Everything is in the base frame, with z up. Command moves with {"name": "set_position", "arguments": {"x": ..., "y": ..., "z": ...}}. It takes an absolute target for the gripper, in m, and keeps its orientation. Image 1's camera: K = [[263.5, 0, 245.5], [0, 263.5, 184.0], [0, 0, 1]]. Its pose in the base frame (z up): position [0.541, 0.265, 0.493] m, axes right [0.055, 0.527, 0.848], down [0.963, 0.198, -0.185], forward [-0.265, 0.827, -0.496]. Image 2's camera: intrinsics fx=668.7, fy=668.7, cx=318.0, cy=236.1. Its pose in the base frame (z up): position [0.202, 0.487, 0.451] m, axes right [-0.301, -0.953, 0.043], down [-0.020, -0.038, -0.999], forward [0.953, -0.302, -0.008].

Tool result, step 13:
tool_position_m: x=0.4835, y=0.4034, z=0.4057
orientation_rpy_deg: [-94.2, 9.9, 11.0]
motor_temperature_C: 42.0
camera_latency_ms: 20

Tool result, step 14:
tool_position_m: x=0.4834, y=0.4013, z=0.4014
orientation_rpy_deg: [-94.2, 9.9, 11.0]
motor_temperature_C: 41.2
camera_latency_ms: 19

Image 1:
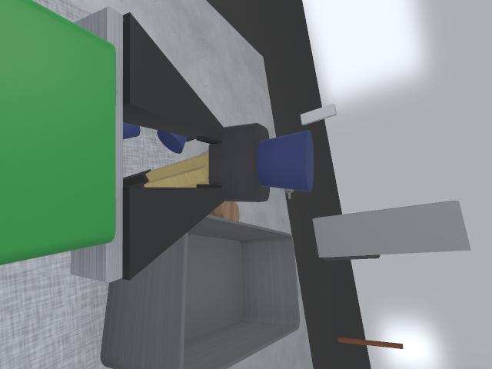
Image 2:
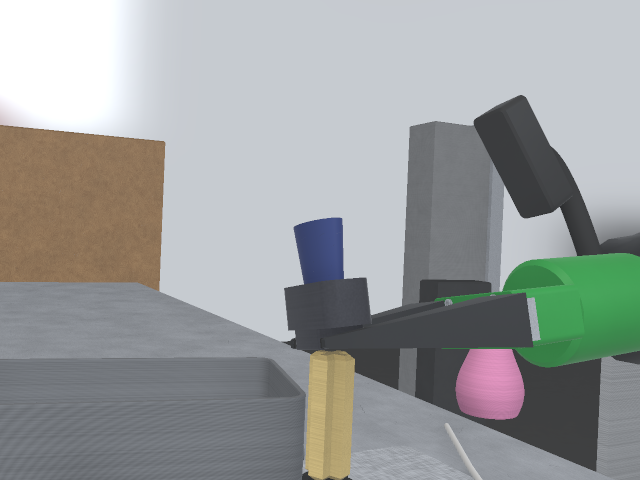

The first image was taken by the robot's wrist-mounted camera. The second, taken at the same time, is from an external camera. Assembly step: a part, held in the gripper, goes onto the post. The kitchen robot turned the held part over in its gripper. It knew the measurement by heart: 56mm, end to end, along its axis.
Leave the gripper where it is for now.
{"name": "set_position", "arguments": {"x": 0.4834, "y": 0.4013, "z": 0.4014}}
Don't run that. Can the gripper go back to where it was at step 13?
{"name": "set_position", "arguments": {"x": 0.4835, "y": 0.4034, "z": 0.4057}}
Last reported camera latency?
19 ms
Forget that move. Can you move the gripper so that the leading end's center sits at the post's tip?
{"name": "set_position", "arguments": {"x": 0.4845, "y": 0.3998, "z": 0.3985}}
